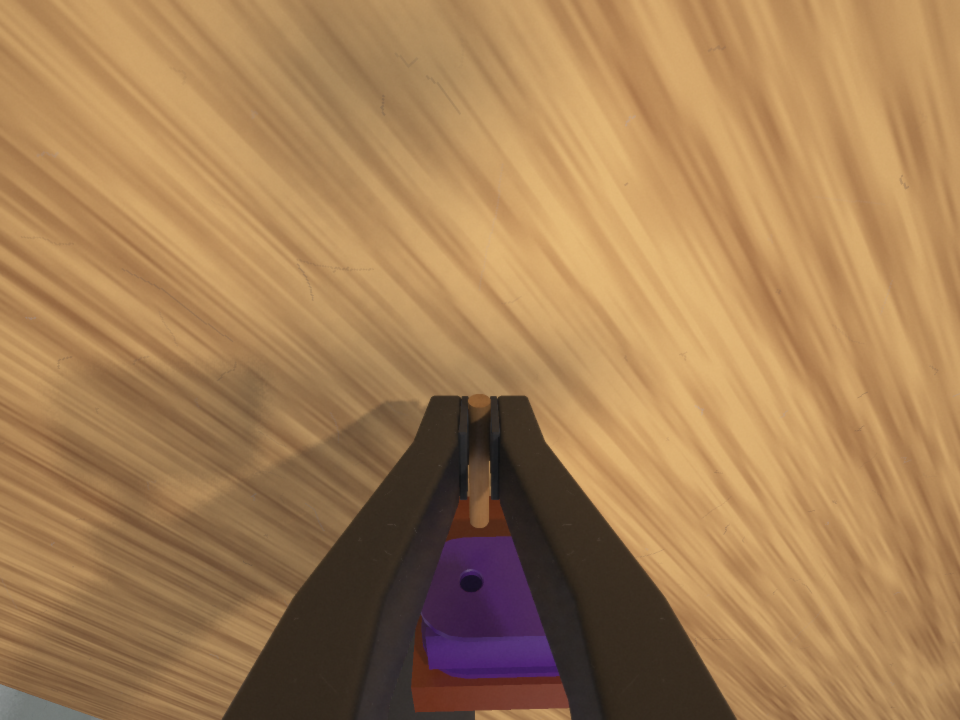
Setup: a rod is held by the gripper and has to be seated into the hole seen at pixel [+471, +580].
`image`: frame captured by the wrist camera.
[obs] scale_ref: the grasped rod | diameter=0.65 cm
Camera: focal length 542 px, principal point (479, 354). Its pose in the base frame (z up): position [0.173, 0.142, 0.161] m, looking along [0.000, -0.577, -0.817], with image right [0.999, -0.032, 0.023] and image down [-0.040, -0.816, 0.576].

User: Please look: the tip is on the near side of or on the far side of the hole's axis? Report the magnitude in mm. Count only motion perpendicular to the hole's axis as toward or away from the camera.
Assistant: far side, 15.2 mm
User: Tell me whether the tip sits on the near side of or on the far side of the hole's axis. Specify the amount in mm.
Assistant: far side, 15.2 mm
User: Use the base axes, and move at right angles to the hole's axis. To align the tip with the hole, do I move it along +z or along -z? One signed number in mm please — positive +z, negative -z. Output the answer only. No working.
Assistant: 15.2
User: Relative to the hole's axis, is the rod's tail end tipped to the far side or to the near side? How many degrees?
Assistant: far side, 2°
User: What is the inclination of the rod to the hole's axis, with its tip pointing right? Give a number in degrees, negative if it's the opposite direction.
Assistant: 0
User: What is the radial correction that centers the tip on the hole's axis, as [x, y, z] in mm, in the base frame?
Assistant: [-3.1, 0.1, 15.2]
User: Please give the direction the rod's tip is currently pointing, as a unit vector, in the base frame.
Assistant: [-0.03, -1.00, 0.04]
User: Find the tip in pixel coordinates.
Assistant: (479, 520)
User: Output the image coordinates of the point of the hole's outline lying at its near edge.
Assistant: (471, 591)
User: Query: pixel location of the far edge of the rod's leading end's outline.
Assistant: (479, 512)
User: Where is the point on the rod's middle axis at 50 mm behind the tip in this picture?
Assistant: (479, 404)
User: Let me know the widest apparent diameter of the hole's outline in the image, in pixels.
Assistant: 23 px
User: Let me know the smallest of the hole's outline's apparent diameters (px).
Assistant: 21 px
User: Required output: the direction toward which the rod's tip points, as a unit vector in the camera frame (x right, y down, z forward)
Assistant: [0.00, 0.84, 0.55]
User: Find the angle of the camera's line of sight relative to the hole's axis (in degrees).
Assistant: 32°
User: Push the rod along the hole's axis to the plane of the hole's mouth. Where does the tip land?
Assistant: (479, 541)
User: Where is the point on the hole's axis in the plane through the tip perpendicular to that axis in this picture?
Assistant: (470, 559)
